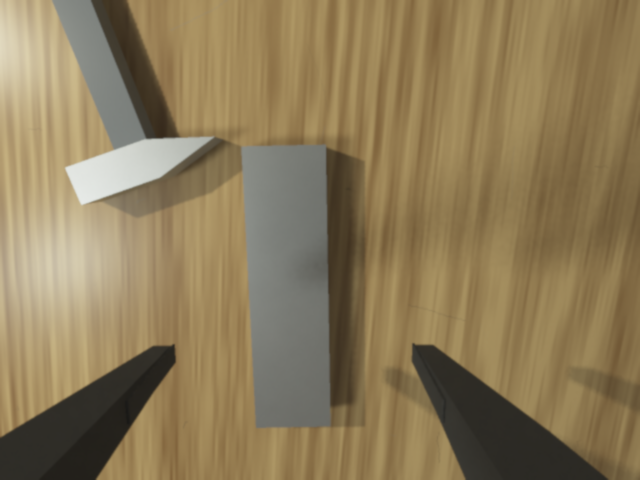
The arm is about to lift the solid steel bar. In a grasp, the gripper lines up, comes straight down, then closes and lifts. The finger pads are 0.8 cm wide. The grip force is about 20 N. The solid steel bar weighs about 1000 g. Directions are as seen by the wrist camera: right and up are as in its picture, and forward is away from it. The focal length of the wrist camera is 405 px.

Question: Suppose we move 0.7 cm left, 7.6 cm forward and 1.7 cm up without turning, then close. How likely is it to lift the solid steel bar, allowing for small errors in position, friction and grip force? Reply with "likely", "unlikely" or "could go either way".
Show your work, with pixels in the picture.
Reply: Open fingertips: (211, 287) and (370, 287)
Their height above the table: 0.5 cm
Way in: clear.
The fingers overlap it by 1.3 cm from their tips.
Width at the pads: 4.3 cm
Once gripped, the pads press on it head-on.
Weight: about 1000 g
Center of mass: (289, 290), 0.0 cm horizontally from the middle of where it's gripped
The pads can hold that.
Answer: likely

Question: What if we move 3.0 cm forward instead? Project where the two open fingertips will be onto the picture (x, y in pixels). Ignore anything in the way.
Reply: (198, 334) and (397, 334)

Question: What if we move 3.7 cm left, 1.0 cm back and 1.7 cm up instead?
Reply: (64, 315) and (316, 314)

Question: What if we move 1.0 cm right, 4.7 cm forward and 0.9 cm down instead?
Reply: (228, 343) and (410, 343)

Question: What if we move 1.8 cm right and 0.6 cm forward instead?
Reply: (226, 348) and (453, 347)

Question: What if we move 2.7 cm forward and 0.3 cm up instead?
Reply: (196, 329) and (398, 328)

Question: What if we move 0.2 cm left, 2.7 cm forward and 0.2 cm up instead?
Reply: (191, 332) and (393, 331)
